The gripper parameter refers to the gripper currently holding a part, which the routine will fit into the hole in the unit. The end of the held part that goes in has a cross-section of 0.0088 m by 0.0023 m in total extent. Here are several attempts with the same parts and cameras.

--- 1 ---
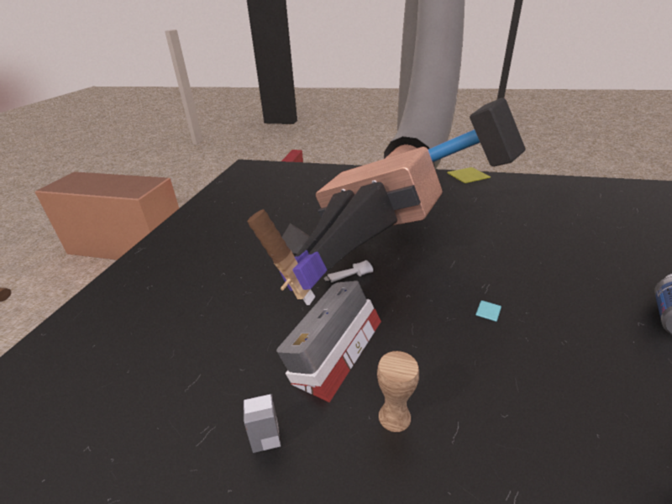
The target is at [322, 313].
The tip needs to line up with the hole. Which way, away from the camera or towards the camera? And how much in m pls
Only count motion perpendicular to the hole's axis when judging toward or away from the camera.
Towards, 0.0029 m
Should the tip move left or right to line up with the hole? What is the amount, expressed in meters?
Right, 0.0029 m
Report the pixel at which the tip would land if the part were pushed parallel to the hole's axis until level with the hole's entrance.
[317, 313]
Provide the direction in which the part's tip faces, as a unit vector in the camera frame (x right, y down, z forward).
[0.45, 0.79, 0.41]
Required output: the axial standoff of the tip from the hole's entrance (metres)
0.0117 m

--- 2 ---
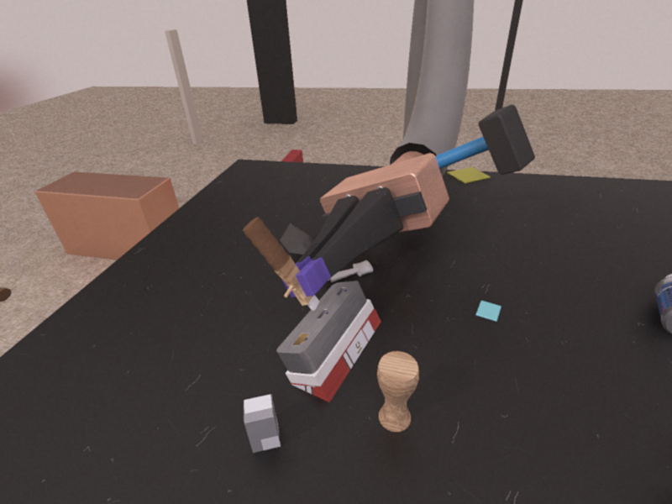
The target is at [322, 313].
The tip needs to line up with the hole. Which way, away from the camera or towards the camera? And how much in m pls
Away, 0.0058 m
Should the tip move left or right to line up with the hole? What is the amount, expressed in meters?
Right, 0.0014 m
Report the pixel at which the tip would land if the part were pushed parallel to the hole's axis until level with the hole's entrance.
[322, 317]
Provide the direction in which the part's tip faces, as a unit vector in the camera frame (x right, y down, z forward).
[0.53, 0.75, 0.39]
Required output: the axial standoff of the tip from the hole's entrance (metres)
0.0102 m

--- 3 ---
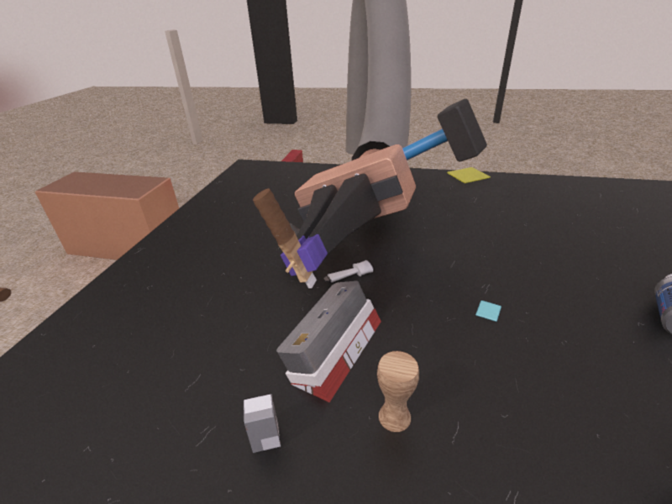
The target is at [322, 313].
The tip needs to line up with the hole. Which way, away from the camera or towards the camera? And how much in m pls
Towards, 0.0011 m
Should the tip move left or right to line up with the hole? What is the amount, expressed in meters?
Left, 0.0035 m
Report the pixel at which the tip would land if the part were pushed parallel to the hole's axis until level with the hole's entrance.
[326, 310]
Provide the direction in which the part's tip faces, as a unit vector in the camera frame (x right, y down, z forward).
[0.40, 0.79, 0.47]
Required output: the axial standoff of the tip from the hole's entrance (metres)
0.0234 m

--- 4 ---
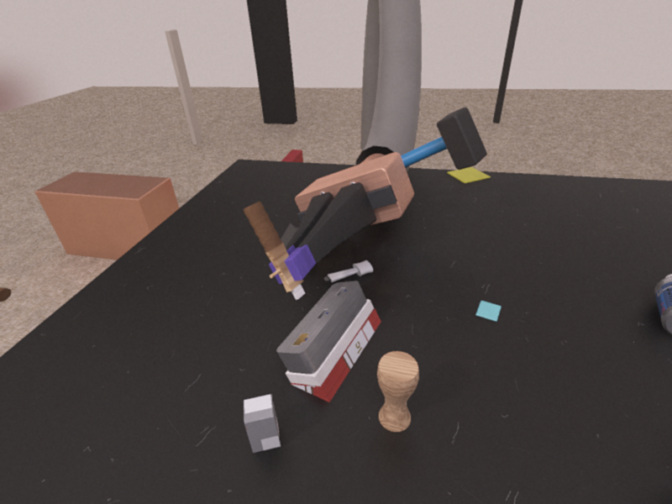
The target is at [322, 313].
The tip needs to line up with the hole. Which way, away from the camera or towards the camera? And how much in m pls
Towards, 0.0088 m
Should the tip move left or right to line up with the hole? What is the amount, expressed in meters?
Right, 0.0082 m
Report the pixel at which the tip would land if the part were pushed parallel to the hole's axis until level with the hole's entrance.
[309, 314]
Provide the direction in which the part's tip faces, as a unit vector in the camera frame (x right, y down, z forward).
[0.44, 0.88, 0.19]
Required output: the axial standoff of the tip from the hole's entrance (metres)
0.0161 m

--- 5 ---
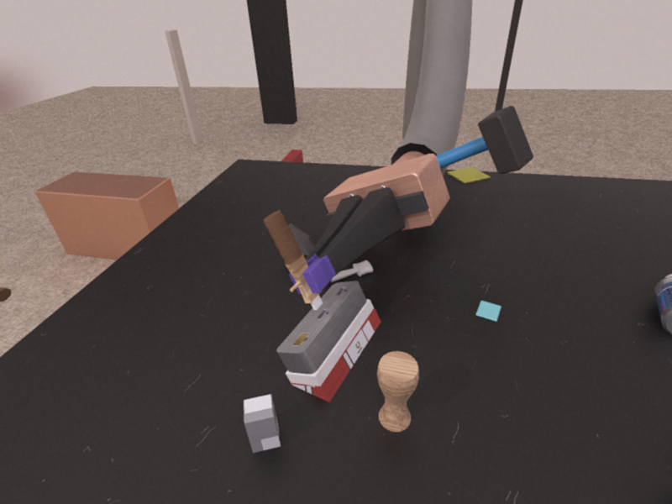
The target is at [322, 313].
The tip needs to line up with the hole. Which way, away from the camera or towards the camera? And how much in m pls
0.0000 m
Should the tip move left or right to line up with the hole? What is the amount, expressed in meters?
0.0000 m
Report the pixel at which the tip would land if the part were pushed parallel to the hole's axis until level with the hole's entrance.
[322, 313]
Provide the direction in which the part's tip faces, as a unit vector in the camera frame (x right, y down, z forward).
[0.40, 0.85, 0.33]
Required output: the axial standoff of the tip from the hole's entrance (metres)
0.0062 m

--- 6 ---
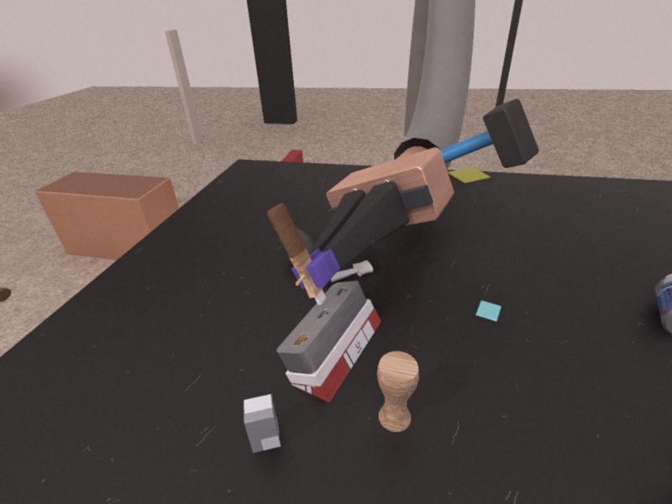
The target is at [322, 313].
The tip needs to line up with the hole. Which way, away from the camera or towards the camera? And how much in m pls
Away, 0.0036 m
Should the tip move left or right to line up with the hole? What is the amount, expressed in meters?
Left, 0.0040 m
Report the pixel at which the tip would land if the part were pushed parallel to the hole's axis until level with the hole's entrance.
[328, 312]
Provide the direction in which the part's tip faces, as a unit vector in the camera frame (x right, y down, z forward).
[0.40, 0.85, 0.33]
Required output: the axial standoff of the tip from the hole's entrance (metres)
0.0103 m
